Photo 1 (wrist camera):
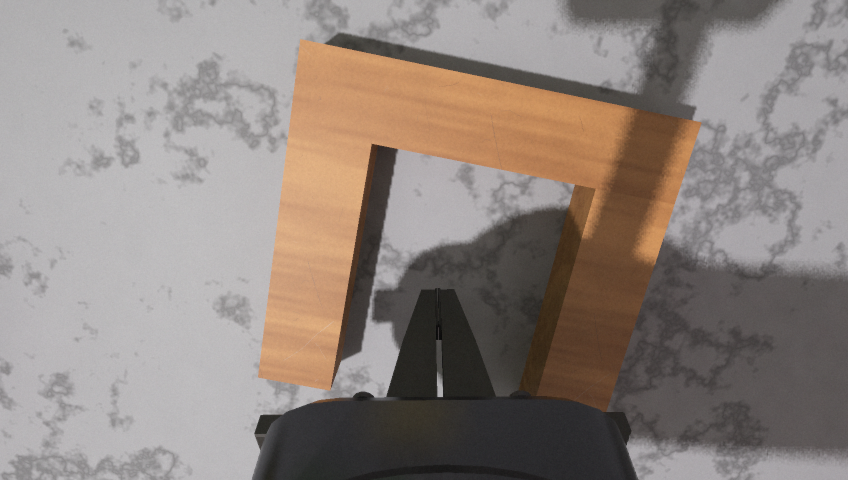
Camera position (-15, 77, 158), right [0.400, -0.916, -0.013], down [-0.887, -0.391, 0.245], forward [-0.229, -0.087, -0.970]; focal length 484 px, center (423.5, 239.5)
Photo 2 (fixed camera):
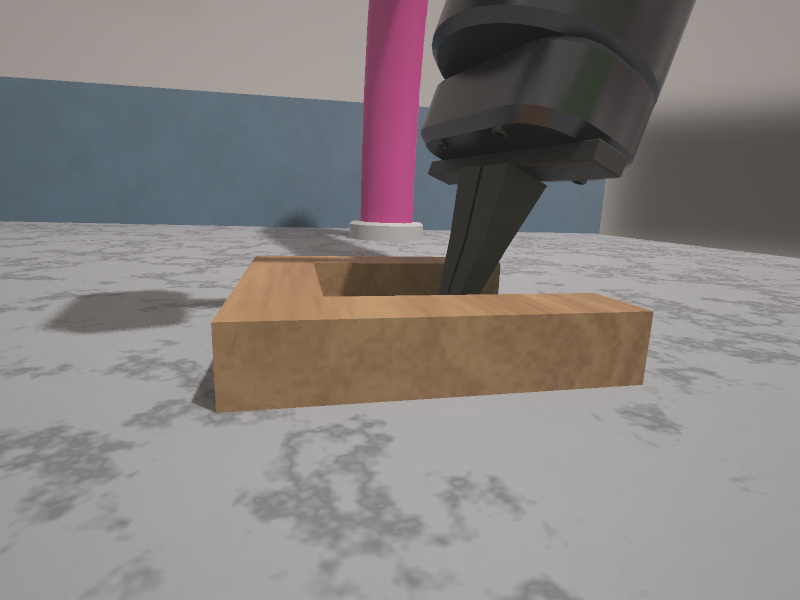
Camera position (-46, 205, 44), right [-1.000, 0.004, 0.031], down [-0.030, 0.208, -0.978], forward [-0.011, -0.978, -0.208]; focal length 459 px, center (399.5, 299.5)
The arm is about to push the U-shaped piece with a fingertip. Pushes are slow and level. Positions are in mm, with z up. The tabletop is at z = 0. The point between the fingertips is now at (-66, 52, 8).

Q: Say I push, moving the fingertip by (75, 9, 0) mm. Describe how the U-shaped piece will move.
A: It slides along with almost no turn.

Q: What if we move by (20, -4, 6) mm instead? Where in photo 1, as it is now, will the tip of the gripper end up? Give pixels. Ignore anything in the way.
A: (475, 251)

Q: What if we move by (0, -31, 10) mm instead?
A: (528, 344)

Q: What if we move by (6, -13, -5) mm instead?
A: (479, 289)
